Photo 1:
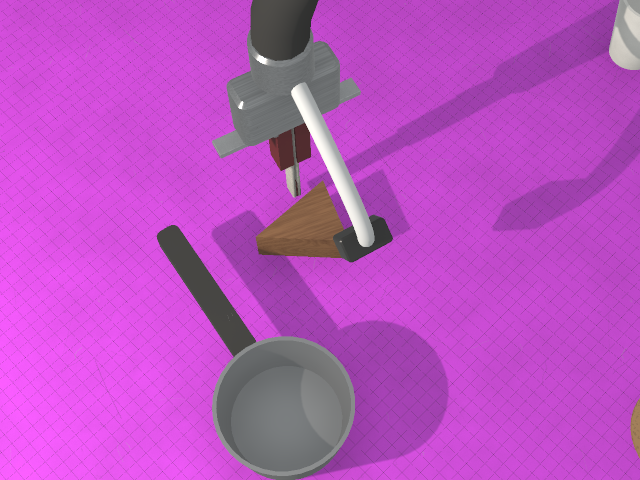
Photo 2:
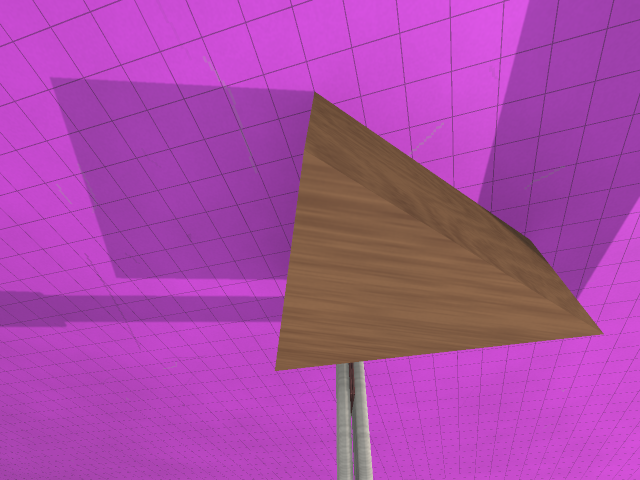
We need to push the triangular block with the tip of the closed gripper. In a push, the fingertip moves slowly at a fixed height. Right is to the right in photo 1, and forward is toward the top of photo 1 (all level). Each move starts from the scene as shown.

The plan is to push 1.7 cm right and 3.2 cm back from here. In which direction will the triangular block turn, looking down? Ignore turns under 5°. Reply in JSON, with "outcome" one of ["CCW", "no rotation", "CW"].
{"outcome": "CW"}

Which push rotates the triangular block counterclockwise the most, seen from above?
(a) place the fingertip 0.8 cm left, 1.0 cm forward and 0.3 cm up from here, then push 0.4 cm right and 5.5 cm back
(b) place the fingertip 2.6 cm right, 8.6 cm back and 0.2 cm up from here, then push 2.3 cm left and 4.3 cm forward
(a)

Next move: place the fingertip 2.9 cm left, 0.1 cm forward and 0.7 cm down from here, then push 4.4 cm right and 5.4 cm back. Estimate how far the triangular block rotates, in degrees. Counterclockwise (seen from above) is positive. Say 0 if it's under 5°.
19

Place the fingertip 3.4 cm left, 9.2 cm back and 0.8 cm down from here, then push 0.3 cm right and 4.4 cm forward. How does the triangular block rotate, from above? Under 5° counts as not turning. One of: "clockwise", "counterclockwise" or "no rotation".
clockwise

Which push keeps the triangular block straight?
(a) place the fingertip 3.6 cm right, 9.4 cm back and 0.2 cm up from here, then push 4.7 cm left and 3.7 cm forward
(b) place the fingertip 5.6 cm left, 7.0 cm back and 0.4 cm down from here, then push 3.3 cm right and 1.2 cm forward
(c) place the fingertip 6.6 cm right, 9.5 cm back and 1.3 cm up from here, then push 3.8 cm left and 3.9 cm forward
(b)

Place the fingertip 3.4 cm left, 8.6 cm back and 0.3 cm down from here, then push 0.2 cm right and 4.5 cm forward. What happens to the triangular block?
It slides, and turns clockwise by about 25° (seen from above).

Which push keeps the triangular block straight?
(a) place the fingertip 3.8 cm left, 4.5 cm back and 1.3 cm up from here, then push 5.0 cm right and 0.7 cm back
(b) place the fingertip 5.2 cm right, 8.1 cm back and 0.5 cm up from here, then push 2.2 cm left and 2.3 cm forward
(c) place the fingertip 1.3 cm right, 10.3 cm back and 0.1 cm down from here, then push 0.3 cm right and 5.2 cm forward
(c)

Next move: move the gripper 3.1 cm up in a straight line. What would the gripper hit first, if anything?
Nothing

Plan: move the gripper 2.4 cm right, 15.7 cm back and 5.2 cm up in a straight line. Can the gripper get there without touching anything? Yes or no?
No

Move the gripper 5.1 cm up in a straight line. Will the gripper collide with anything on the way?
No.

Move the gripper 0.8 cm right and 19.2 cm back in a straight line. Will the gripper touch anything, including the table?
Yes.
